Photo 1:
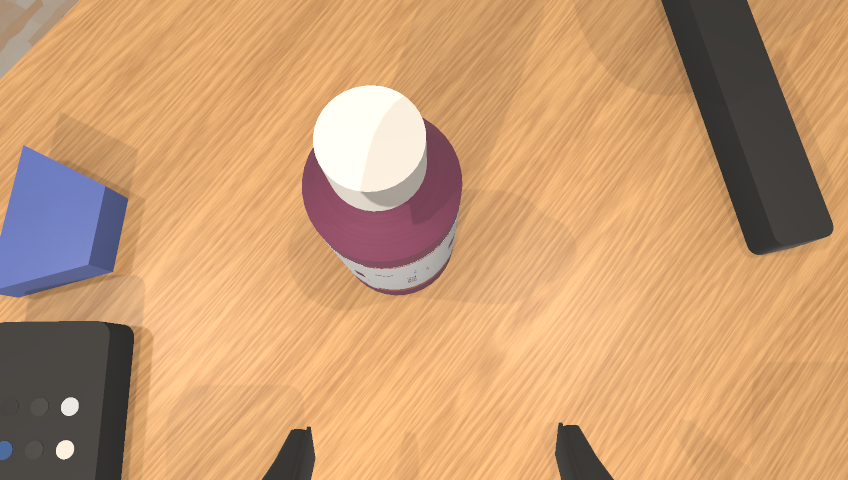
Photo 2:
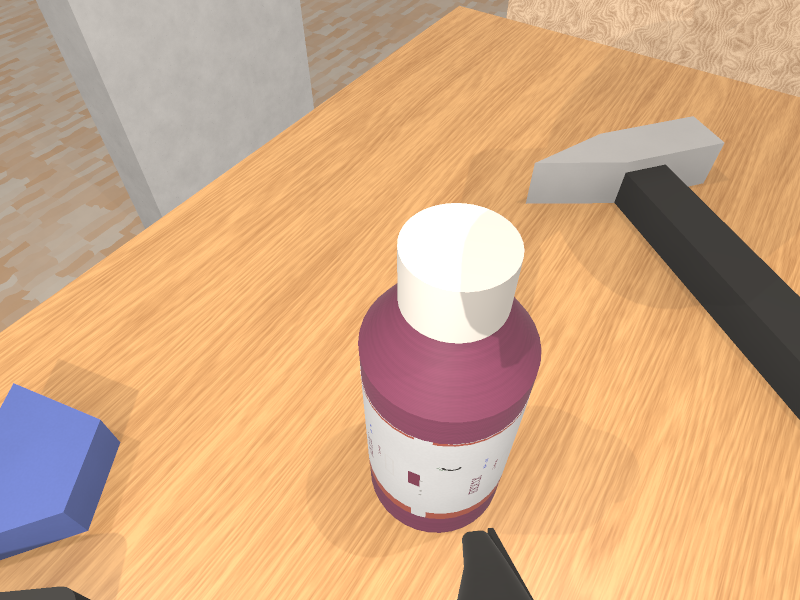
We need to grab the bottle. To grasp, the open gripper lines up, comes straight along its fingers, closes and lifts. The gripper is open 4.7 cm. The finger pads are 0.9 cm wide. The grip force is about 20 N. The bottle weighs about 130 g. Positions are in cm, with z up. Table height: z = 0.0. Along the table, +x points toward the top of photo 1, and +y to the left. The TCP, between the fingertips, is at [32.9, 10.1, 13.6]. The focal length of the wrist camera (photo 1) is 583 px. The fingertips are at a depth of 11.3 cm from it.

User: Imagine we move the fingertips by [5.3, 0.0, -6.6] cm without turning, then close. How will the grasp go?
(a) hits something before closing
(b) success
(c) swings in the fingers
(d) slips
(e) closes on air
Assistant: a

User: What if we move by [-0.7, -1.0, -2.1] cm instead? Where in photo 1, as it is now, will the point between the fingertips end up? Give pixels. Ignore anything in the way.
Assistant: [481, 463]
